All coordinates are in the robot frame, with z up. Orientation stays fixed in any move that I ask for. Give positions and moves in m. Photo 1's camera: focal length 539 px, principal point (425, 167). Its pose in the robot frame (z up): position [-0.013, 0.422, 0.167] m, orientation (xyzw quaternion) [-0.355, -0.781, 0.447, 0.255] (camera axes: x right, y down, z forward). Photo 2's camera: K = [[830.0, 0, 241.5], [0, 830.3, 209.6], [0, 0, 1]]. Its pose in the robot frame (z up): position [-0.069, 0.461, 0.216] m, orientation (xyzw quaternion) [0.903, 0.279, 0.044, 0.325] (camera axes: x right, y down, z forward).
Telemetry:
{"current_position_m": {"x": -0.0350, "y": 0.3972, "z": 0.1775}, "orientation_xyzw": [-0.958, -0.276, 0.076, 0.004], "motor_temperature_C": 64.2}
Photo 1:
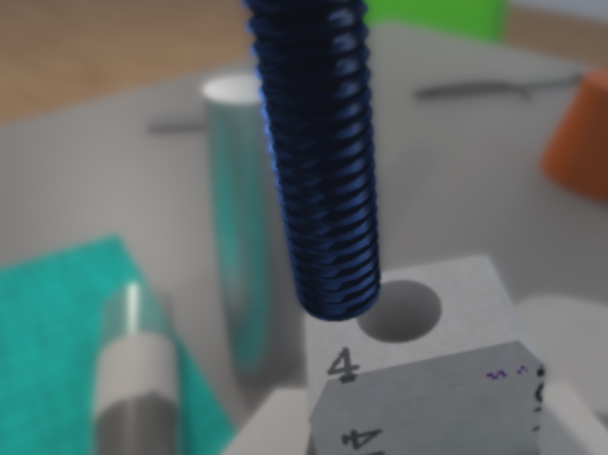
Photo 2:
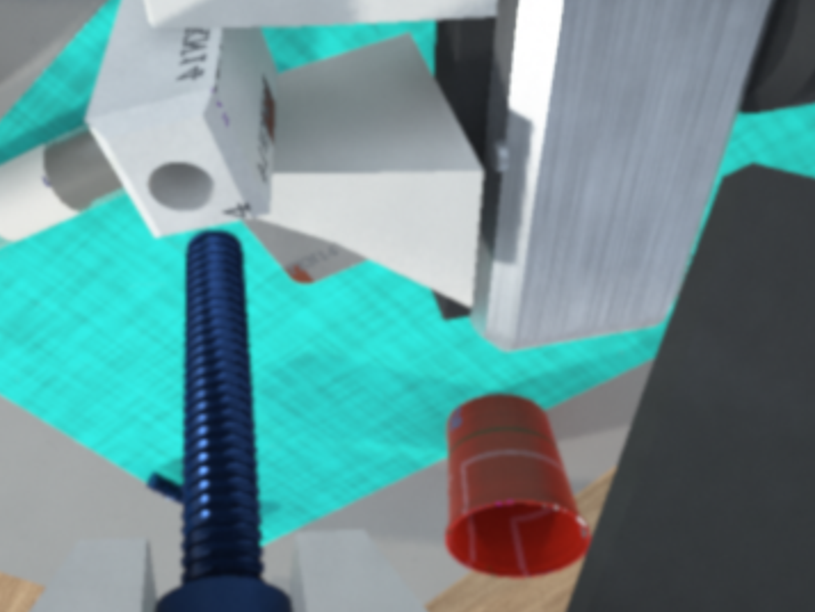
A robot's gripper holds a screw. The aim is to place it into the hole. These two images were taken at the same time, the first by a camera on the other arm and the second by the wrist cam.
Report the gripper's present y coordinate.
0.3972 m
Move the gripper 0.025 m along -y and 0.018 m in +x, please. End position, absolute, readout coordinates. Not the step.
{"x": -0.0170, "y": 0.3722, "z": 0.1775}
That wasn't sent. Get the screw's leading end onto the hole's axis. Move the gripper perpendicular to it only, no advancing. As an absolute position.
{"x": -0.0415, "y": 0.3982, "z": 0.1782}
